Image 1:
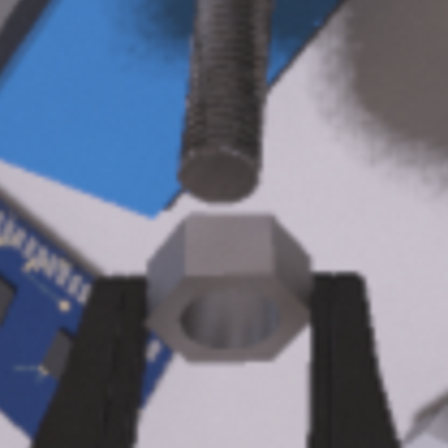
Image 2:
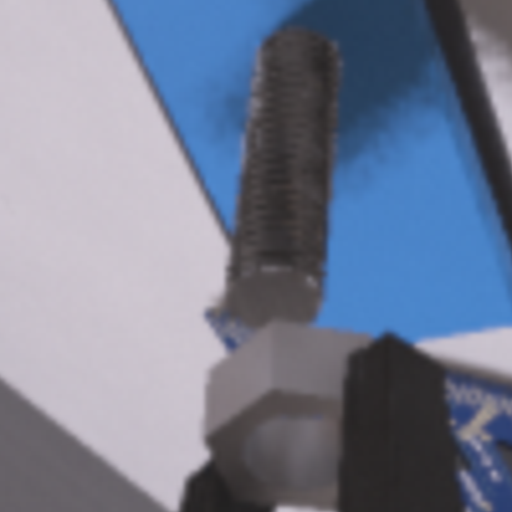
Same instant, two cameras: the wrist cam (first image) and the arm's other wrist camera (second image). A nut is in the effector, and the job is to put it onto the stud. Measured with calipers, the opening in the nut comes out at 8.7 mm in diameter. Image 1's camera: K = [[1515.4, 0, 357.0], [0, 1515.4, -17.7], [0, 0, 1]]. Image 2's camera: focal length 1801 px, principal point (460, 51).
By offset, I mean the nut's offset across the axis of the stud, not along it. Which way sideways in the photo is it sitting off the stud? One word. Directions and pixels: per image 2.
right
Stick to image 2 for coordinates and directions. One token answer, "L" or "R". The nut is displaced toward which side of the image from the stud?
R
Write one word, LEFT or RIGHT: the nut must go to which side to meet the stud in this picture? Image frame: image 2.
LEFT
